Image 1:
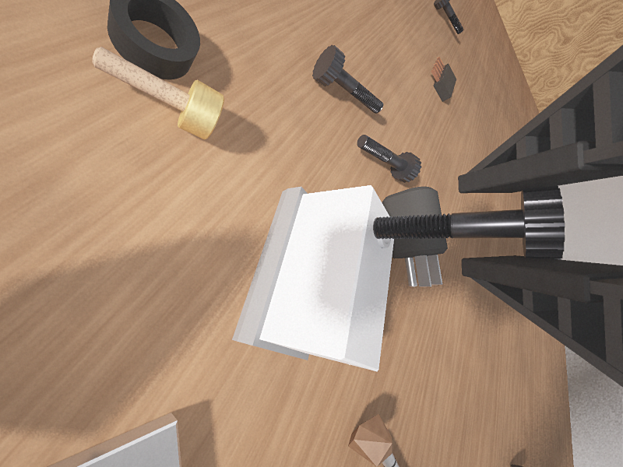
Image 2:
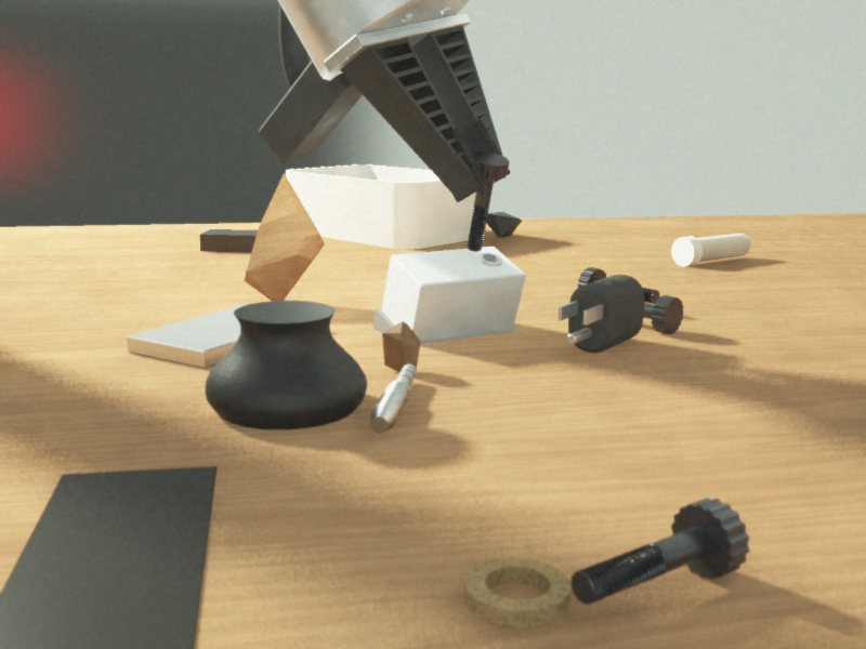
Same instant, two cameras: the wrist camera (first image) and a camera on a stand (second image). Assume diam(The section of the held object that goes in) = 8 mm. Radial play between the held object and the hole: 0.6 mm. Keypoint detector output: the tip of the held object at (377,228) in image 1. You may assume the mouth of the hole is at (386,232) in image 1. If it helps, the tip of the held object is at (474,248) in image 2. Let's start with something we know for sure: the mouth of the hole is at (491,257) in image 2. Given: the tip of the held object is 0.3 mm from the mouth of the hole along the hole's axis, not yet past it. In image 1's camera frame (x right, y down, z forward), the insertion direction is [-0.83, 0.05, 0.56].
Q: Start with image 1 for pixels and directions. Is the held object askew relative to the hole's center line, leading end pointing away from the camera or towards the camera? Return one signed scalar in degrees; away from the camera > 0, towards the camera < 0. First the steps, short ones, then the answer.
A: If it were straight, the held object would be seen about 70° from end-on
It's seen about 68° from end-on
Its back end leans 70 - 68 = 2° towards the camera, so its leading end points away from the camera
=> 2
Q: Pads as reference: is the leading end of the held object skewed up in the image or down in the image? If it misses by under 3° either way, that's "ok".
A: ok
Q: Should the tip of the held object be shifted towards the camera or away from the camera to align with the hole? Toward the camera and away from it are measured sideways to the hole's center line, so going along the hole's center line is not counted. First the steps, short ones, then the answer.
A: Image 1: leading end at (377,228), hole at (386,232)
Image 2: leading end at (474,248), hole at (491,257)
Let g be the gap along the axis, d the offset away from image 1's camera, and s the offset downward in image 1
s ≈ -1.7 mm
In image 1 it looks -3.2 mm out along the axis: 0.95 g + 0.31 d = -3.2
In image 2 it looks -9.3 mm across the axis (right is positive): 0.91 d - 0.41 s = -9.3
Solving: g = 0.2 mm, d = -11.0 mm
=> away
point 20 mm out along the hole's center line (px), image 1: (443,230)
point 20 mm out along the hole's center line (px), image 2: (499,221)
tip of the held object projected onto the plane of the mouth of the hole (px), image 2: (474,249)
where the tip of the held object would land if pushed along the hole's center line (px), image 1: (376,228)
